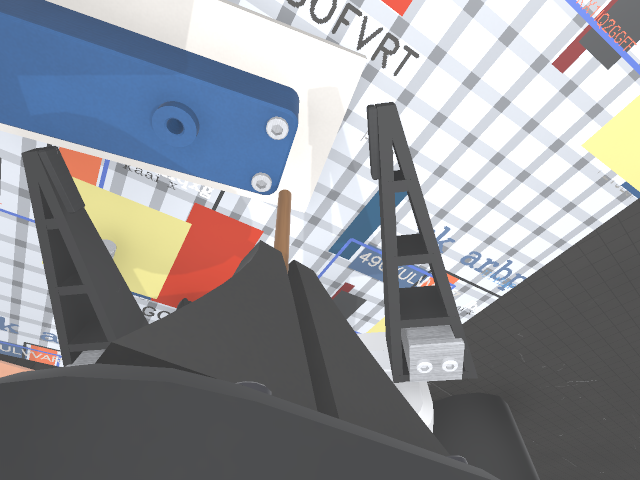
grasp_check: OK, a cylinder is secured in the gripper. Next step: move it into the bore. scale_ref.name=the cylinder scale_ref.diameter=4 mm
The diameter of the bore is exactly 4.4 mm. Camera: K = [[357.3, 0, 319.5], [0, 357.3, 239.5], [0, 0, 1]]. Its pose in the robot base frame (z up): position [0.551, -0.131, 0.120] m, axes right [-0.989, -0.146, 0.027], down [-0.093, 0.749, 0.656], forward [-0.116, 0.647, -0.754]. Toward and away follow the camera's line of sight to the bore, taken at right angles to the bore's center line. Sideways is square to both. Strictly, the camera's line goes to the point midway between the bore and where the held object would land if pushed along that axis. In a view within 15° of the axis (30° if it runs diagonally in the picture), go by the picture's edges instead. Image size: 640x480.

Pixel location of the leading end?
(285, 194)

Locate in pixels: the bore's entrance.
(174, 127)

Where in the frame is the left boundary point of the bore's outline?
(165, 124)

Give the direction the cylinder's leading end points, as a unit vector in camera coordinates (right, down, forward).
[-0.04, -0.66, 0.75]

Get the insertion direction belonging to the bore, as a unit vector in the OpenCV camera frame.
[-0.03, -0.66, 0.75]

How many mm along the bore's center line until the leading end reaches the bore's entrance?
0.6 mm

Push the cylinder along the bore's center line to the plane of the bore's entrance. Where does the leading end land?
(285, 193)

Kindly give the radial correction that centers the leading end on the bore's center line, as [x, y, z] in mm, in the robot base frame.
[31.3, -17.6, 0.0]

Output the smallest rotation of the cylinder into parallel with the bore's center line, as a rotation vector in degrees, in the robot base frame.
[0, 1, 0]

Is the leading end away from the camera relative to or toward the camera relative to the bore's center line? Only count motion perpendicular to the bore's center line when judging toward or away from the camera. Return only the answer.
Away

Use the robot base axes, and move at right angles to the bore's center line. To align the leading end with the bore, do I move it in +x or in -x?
+x

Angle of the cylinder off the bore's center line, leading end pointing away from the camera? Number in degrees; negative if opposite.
0

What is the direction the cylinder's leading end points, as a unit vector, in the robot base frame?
[0.01, -0.01, -1.00]

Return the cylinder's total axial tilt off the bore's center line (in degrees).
1°
